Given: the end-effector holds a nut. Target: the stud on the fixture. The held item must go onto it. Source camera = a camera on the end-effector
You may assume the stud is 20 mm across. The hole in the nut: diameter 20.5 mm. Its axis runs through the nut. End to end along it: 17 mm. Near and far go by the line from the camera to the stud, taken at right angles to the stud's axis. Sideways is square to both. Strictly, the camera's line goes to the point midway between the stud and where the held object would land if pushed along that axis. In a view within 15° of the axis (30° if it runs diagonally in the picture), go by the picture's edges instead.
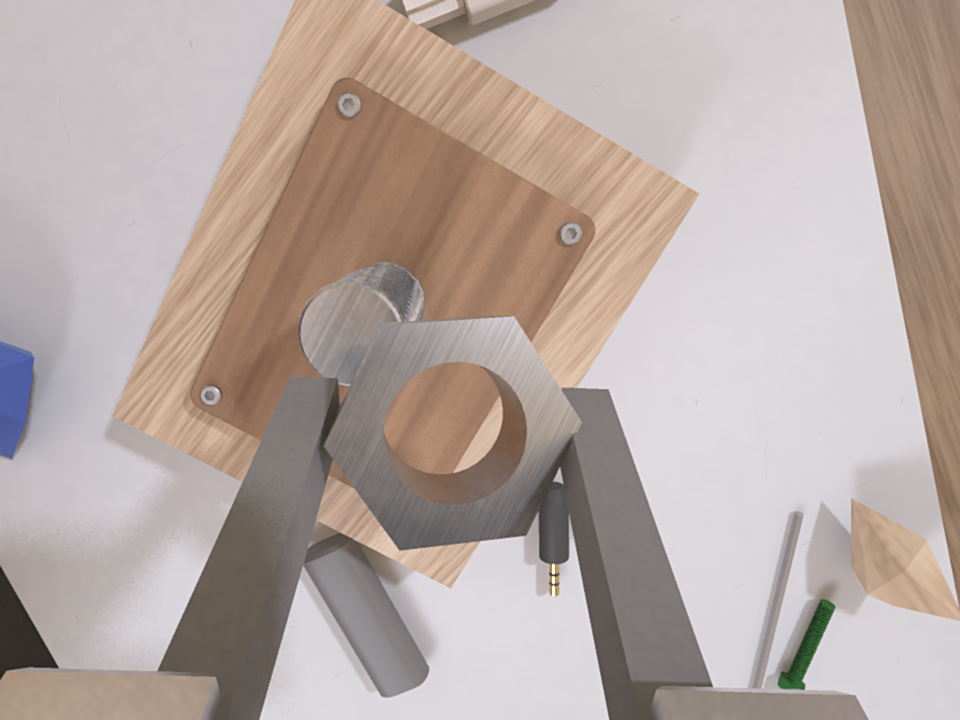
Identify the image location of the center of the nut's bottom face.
(442, 414)
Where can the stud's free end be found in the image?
(350, 336)
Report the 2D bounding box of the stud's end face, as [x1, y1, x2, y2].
[300, 286, 400, 383]
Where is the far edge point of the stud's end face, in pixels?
(328, 378)
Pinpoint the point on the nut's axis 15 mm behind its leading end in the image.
(454, 431)
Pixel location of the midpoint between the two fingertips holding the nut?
(449, 407)
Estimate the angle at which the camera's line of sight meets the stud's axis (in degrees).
17°
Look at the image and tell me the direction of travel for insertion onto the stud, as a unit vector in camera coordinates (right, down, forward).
[0.03, -0.24, 0.97]
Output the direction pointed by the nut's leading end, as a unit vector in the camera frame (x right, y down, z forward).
[-0.15, -0.08, 0.99]
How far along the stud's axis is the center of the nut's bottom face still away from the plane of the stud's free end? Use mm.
10.4 mm
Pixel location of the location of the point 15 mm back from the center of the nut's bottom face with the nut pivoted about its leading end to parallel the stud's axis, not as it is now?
(436, 447)
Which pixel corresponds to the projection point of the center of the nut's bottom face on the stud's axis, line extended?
(337, 348)
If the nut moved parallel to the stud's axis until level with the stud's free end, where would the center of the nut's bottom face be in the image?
(446, 396)
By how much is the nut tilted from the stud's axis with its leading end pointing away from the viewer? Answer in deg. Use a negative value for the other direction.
+13
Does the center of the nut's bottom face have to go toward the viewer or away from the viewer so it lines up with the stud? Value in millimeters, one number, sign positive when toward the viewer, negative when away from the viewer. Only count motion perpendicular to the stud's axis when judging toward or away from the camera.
+1.4
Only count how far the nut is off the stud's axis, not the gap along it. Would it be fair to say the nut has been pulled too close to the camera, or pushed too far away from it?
pushed
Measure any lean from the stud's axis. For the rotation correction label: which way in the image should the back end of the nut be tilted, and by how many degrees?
Left, 5°
